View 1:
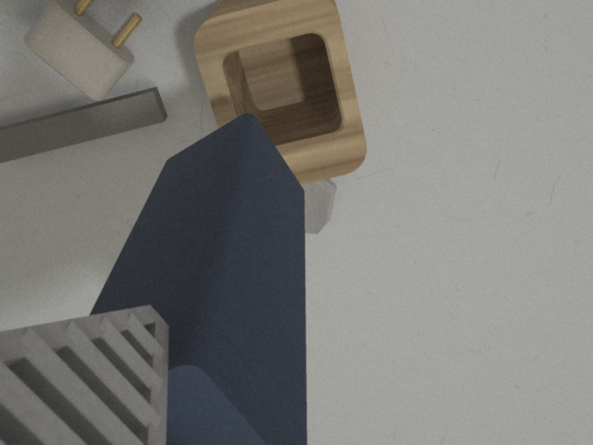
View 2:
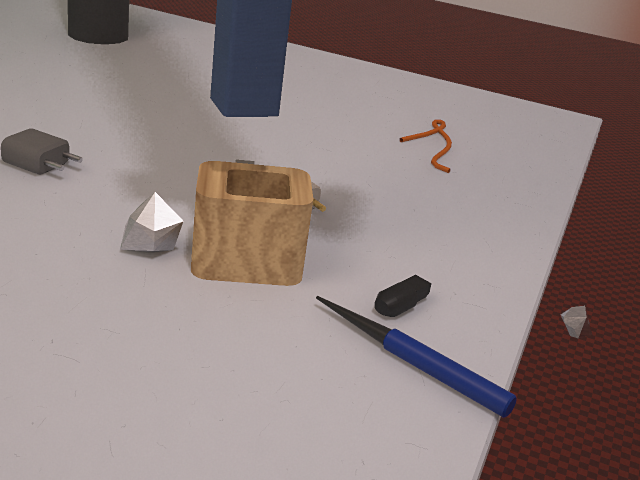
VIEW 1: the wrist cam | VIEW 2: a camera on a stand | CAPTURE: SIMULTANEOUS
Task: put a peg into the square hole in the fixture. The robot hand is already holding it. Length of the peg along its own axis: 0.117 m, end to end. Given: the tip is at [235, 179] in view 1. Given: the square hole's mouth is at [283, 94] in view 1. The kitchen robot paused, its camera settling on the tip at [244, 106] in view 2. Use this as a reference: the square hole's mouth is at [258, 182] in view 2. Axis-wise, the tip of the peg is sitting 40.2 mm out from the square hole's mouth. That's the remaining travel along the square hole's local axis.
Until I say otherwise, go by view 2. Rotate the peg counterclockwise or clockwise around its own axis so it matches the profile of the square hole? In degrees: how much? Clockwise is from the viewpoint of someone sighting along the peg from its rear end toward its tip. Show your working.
Across its tip, its midline runs from [216, 106] to [271, 106]
Matched to the square hole, that would run from [215, 103] to [272, 109]
So it's rolled about 17° counterclockwise
Final answer: 17 degrees clockwise

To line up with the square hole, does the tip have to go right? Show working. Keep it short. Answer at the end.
Tip at [244, 106], square hole at [258, 182]
Gap along the axis ≈ 40.2 mm
Pushed straight in, it lands at [238, 168]
Its miss has a component of 21.5 px left
Scale that way ≈ 1.66 px/mm
Offset = 21.5 / 1.66 = 13.0 mm
Final answer: yes

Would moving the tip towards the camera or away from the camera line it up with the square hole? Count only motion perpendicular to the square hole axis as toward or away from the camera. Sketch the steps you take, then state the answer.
View 2: tip at [244, 106], square hole at [258, 182]
View 1: tip at [235, 179], square hole at [283, 94]
Let g be the gap along the axis, d the offset away from view 2's camera, and s the offset to the right in view 2
s ≈ -12.9 mm
In view 2 it looks 43.7 mm out along the axis: 0.91 g + 0.42 d + 0.01 s = 43.7
In view 1 it looks -12.7 mm across the axis (right is positive): -0.95 d - 0.3 s = -12.7
Solving: g = 40.1 mm, d = 17.4 mm
Final answer: towards
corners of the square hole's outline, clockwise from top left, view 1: [218, 56], [322, 30], [344, 130], [247, 153]
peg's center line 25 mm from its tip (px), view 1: [227, 214]
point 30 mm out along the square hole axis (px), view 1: [280, 120]
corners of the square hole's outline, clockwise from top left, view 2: [228, 167], [288, 172], [291, 199], [226, 193]
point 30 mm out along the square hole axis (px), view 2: [263, 135]
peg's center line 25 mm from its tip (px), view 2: [248, 65]
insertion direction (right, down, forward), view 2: [-0.13, 0.87, 0.47]
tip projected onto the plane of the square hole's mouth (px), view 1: [245, 137]

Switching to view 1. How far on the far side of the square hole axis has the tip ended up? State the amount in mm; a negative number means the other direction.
+18.5
